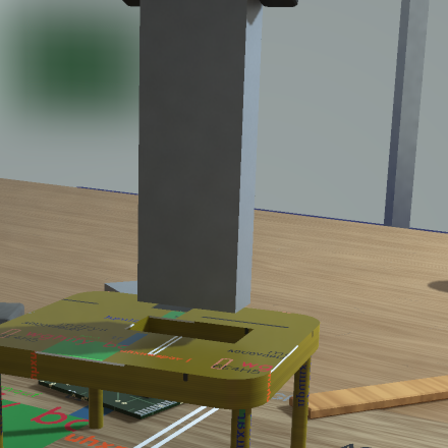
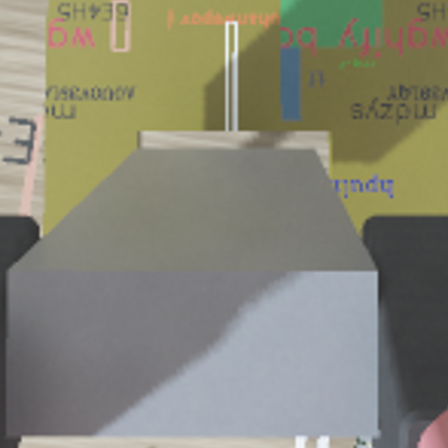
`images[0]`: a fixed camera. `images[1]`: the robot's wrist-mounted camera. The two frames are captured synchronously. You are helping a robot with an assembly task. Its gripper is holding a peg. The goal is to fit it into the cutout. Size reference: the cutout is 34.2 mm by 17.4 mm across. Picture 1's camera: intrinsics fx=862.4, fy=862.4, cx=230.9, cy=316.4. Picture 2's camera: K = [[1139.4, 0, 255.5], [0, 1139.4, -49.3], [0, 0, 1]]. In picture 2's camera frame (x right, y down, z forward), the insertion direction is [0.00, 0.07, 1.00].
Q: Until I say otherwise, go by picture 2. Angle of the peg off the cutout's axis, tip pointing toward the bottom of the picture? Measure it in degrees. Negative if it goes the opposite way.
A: 0.0

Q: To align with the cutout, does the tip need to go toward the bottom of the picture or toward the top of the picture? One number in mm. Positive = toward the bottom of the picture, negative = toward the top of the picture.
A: 0.0

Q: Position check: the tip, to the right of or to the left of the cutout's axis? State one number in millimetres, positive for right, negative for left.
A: -1.2

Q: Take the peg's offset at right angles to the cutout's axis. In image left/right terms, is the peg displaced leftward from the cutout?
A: Yes
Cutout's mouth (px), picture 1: (189, 328)
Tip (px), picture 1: (194, 302)
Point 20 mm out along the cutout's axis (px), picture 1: (191, 261)
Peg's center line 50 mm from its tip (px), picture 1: (198, 126)
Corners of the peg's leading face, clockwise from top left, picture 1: (137, 301), (156, 292), (250, 303), (235, 313)
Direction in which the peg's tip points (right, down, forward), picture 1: [-0.04, 0.97, 0.25]
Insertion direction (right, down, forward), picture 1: [-0.03, 0.97, 0.25]
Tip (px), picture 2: (225, 187)
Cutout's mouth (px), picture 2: (234, 181)
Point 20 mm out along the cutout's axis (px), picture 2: (231, 197)
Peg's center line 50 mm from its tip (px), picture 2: (215, 240)
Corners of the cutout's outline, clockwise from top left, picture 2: (137, 131), (331, 131), (331, 231), (136, 231)
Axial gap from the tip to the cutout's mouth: 8.2 mm
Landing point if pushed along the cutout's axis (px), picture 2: (227, 181)
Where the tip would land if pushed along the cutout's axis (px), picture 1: (193, 329)
